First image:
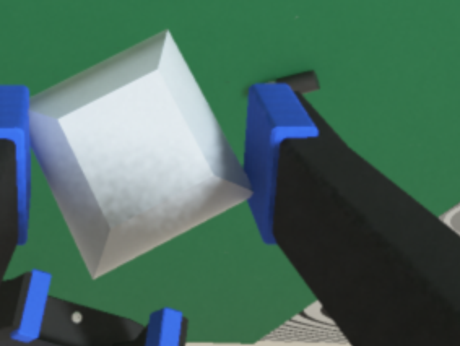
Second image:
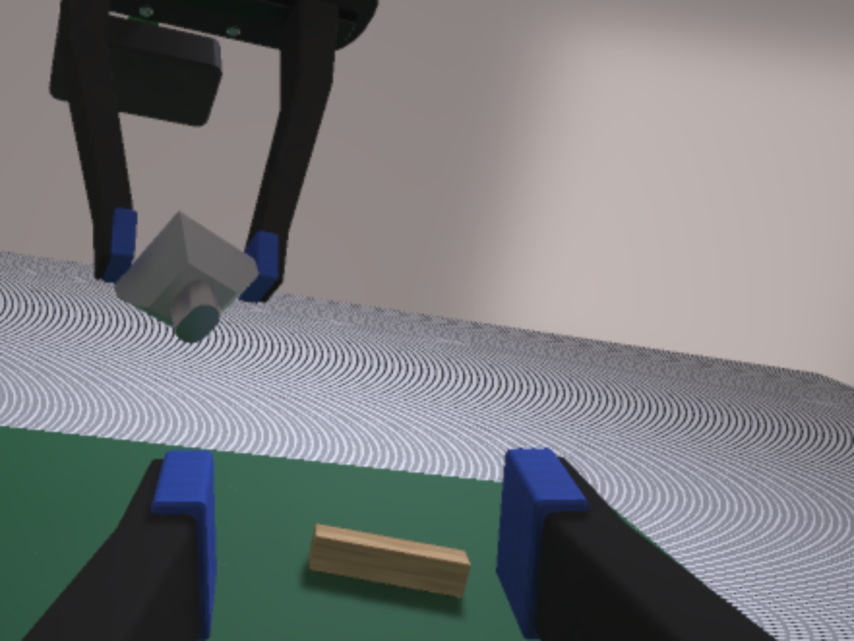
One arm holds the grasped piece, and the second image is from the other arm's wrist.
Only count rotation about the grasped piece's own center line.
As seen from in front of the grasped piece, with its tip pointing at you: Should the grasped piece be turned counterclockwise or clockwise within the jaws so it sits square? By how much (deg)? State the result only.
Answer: Counterclockwise, 26 degrees
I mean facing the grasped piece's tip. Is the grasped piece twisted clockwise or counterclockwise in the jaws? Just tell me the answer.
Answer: Clockwise
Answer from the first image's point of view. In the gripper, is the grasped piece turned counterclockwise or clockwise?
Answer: Counterclockwise
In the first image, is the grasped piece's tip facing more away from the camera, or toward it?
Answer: Away
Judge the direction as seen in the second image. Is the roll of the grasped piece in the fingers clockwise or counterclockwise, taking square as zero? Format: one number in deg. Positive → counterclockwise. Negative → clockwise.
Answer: -26
